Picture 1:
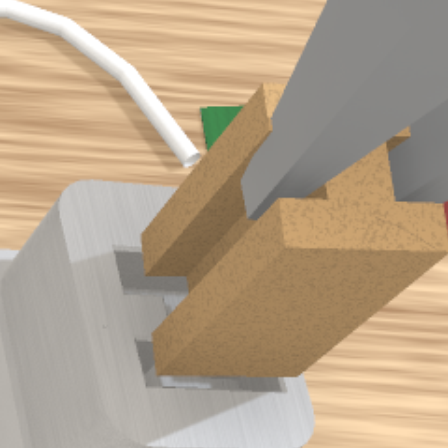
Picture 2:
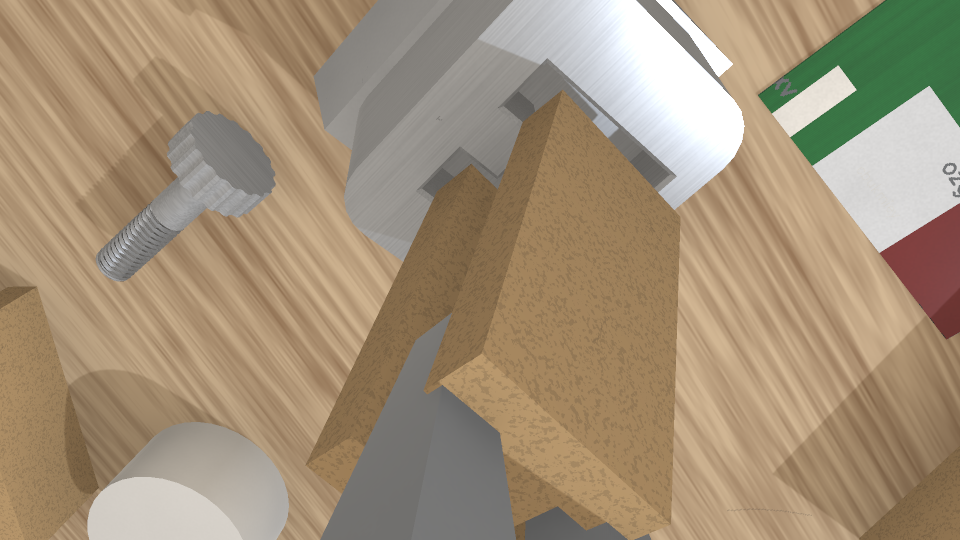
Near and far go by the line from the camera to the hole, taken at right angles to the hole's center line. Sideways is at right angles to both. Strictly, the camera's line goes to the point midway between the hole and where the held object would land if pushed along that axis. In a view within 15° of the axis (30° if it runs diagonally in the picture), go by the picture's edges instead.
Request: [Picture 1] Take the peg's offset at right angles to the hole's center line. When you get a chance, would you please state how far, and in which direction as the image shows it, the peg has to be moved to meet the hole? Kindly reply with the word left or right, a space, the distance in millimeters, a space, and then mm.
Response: left 1.3 mm

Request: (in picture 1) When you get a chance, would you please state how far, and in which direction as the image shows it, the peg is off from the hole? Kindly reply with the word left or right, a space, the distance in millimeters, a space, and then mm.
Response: right 1.3 mm

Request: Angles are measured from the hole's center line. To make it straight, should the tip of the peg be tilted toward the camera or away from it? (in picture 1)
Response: The tip should be tilted 14° toward the camera.

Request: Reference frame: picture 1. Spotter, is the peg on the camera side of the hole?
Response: No

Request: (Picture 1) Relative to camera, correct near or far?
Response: Near

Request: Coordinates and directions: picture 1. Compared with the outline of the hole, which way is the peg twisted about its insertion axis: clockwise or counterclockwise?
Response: It's twisted clockwise.

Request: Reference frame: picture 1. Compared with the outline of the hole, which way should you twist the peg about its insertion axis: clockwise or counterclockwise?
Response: Twist it counterclockwise.
